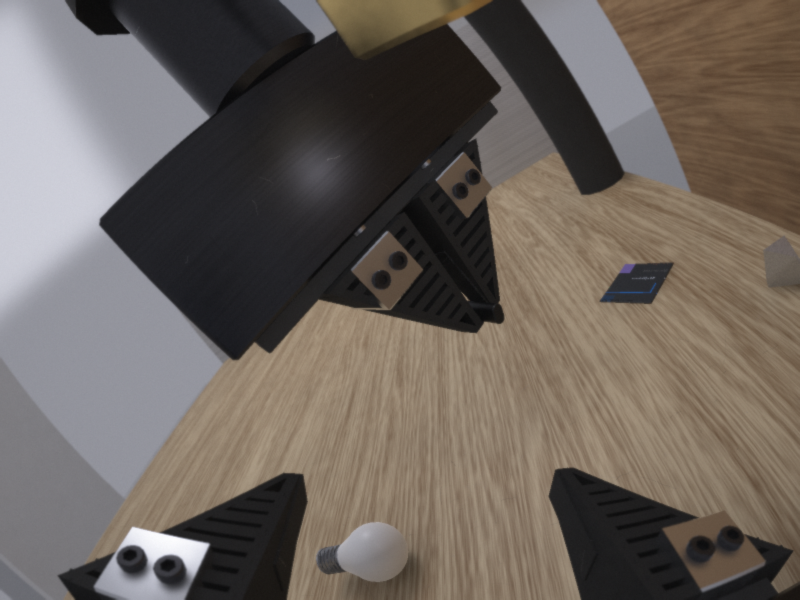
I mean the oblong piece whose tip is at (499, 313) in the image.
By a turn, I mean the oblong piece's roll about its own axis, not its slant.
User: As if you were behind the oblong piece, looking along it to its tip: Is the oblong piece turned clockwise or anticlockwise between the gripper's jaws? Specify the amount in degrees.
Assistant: anticlockwise, 25°
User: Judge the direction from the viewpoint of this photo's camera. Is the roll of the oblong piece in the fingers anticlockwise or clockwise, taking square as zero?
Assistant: clockwise
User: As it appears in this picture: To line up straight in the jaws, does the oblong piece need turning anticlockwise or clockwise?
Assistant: anticlockwise
